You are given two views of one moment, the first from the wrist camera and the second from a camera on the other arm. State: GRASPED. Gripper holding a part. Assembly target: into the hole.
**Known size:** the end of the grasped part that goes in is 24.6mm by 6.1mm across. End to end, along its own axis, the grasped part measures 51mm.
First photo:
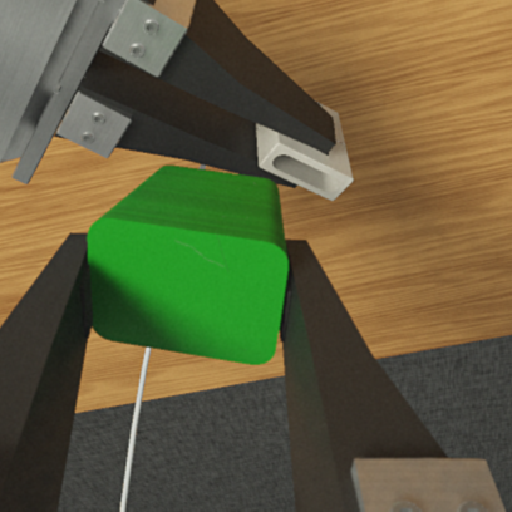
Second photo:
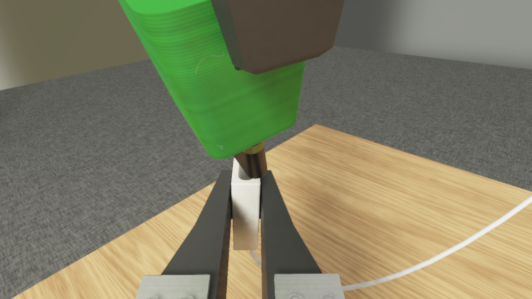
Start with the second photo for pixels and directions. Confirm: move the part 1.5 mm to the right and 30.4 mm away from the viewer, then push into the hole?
Not yet. Swing the part's rear end 9° to the right and 17° away from the viewer, pivoting on its tip. Turn it 28° clockwise, as seen from its rear end. Then make that move, and push it straight in.
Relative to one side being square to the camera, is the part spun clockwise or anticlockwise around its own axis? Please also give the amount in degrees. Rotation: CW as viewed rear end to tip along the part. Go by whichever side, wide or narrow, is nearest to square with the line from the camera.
18° anticlockwise
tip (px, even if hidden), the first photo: (225, 184)
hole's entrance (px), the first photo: (306, 173)
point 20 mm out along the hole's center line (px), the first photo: (313, 219)
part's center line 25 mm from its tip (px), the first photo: (208, 230)
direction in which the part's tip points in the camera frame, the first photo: [0.14, -0.45, 0.88]
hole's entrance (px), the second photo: (246, 163)
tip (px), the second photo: (242, 152)
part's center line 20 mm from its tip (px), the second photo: (229, 99)
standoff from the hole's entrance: 22.8 mm
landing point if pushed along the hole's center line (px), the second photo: (242, 210)
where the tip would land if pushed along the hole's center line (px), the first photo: (225, 132)
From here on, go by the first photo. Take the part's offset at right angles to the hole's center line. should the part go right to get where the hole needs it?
yes
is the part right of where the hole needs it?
no
